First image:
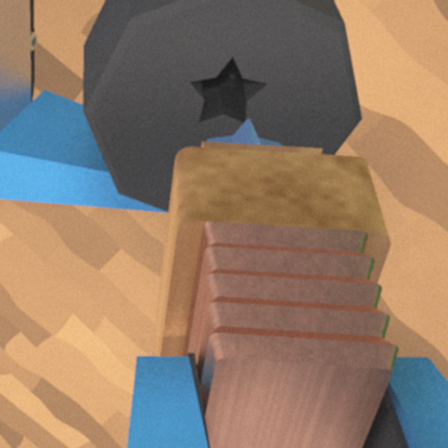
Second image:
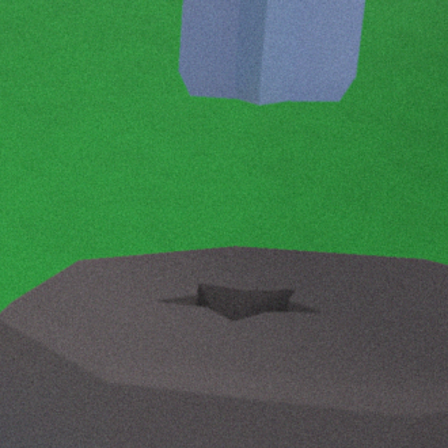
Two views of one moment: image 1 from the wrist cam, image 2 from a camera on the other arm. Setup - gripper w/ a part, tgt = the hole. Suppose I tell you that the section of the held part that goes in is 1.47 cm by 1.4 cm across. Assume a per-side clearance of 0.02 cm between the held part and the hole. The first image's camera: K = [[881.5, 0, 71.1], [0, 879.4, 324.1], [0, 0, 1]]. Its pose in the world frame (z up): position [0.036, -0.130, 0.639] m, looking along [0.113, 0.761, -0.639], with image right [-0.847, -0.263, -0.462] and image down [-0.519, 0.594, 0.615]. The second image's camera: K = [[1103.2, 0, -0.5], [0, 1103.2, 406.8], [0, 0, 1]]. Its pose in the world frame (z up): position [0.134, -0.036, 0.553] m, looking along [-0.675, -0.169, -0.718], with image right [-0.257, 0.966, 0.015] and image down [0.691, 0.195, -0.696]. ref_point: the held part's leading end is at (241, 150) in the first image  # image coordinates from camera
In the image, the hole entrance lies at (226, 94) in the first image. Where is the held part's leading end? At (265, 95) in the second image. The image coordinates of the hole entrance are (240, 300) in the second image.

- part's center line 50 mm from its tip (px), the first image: (265, 345)
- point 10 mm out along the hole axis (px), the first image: (232, 121)
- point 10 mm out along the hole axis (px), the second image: (248, 191)
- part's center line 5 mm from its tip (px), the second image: (270, 35)
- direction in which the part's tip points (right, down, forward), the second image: [0.00, 0.92, 0.38]
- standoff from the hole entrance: 18 mm
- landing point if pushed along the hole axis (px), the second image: (249, 298)
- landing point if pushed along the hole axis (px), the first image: (230, 99)

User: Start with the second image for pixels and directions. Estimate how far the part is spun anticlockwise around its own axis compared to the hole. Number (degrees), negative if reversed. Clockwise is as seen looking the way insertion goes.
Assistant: 0

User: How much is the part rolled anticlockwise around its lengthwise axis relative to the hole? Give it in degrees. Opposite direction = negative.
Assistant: 0

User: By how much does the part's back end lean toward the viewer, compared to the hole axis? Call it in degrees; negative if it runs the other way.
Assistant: +3

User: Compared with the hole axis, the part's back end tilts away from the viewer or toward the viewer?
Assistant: toward

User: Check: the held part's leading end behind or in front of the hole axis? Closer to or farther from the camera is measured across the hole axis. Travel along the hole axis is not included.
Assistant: behind

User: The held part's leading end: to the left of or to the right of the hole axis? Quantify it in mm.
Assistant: right, 1 mm

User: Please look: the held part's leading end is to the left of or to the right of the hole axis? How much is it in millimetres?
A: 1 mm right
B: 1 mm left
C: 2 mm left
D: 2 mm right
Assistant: A
